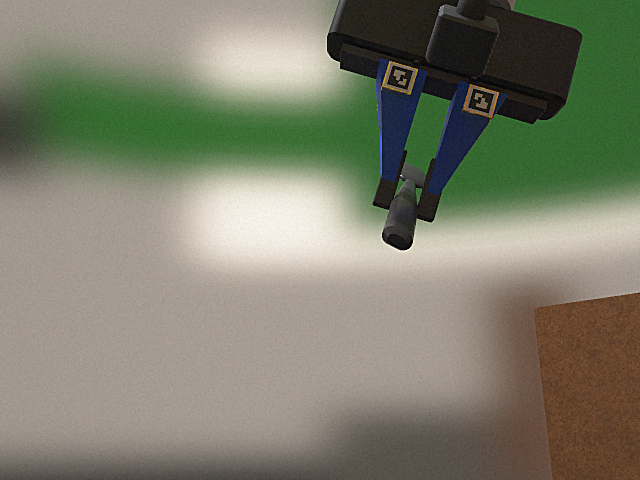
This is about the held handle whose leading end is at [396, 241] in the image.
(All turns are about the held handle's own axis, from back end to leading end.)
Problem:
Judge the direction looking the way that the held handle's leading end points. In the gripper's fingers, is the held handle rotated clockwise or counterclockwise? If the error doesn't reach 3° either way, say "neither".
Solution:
Counterclockwise
